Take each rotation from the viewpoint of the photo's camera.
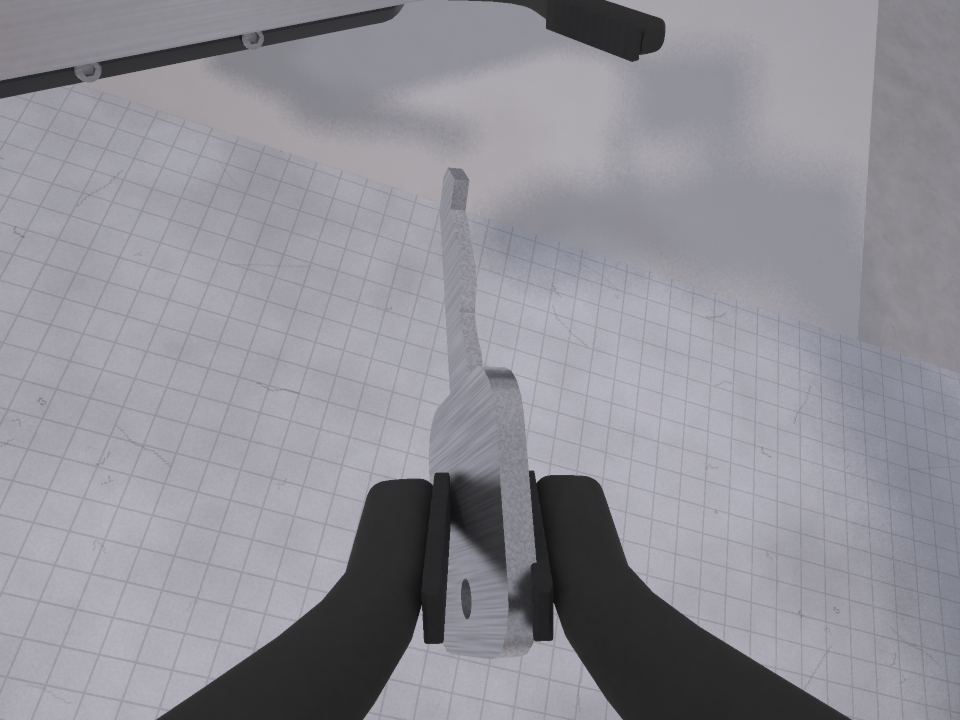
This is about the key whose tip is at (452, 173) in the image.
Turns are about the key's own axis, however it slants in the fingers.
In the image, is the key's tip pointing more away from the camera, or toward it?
Away

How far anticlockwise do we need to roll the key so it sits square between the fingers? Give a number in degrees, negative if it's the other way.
+17
